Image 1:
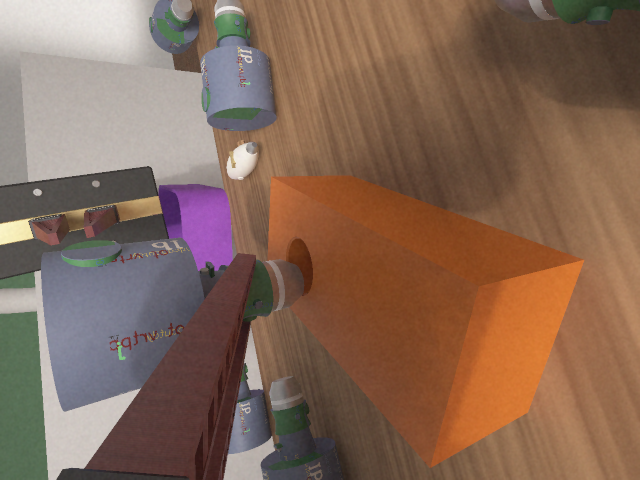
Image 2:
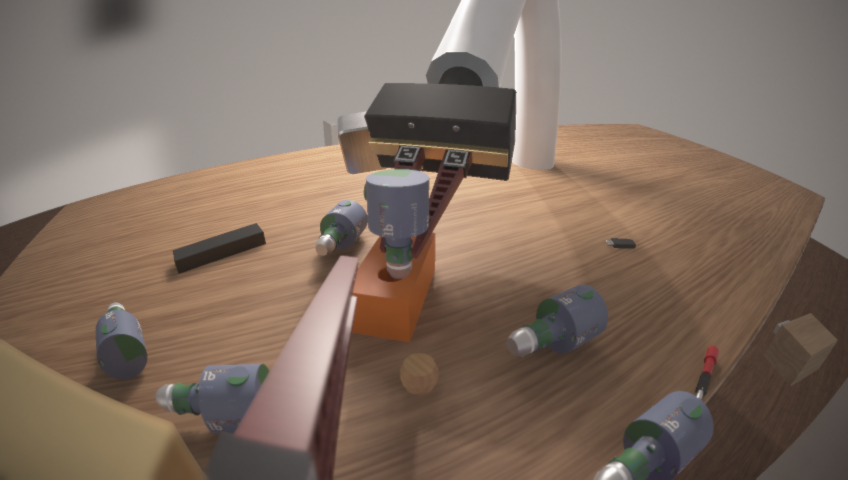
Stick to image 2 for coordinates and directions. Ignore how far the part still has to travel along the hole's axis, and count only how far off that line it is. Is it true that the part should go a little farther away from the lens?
Yes

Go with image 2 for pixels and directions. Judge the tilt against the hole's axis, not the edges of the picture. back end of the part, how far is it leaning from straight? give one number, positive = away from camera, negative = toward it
+3°

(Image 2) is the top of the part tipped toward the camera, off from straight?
no

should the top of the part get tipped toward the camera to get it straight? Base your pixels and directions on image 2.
yes

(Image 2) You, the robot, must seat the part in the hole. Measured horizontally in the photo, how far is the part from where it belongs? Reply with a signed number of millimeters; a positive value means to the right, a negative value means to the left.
+5 mm
